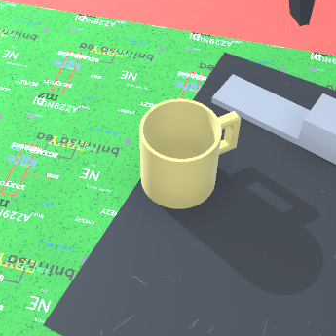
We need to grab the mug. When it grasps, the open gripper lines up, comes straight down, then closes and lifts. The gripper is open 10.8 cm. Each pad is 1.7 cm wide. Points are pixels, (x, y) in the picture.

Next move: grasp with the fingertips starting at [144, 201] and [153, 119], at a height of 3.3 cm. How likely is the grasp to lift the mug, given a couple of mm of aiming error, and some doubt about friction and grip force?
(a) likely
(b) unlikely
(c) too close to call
c
